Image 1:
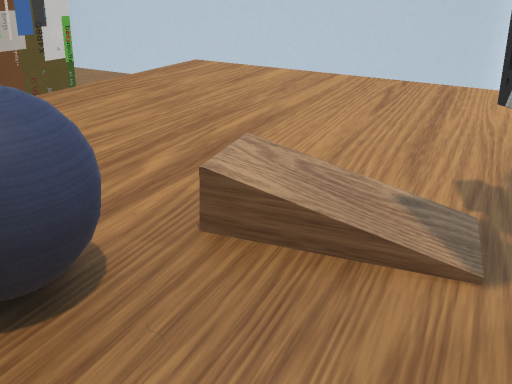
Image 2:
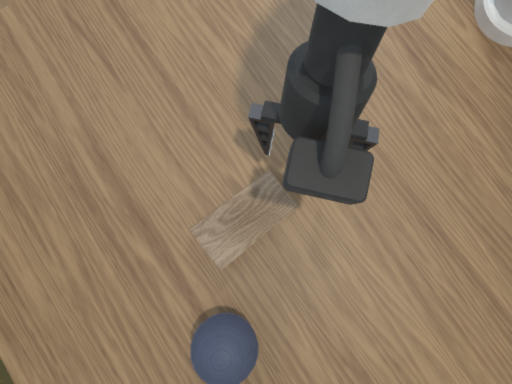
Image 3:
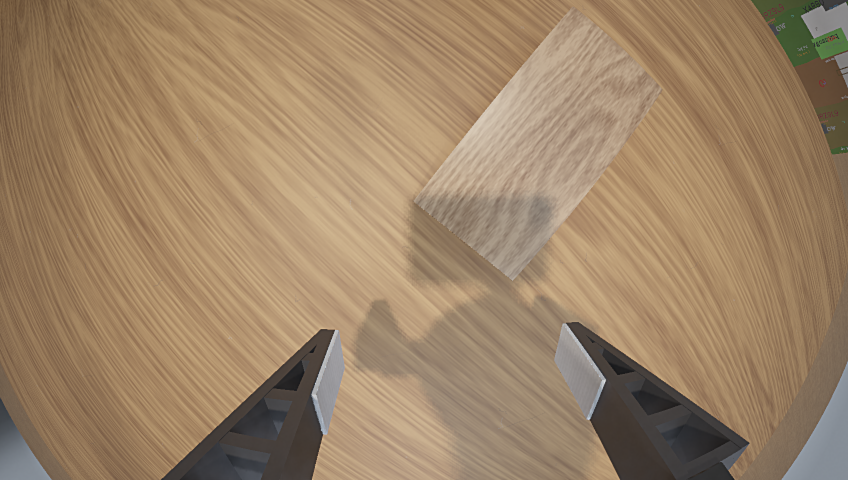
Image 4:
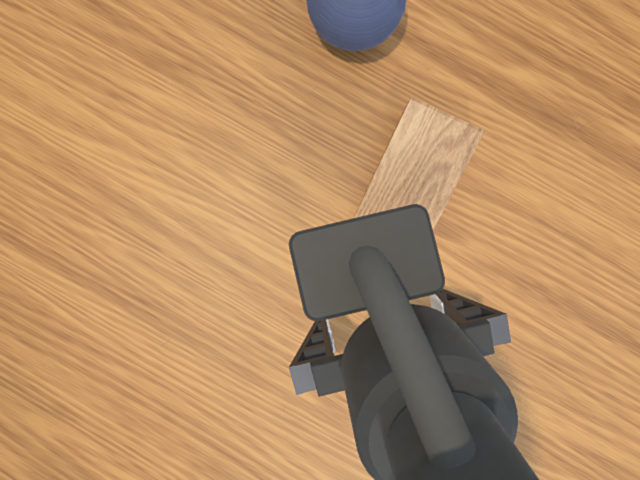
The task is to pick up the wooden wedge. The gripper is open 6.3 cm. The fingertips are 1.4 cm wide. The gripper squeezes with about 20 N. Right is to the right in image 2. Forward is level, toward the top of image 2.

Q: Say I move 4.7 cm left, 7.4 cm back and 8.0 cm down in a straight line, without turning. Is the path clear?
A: No.
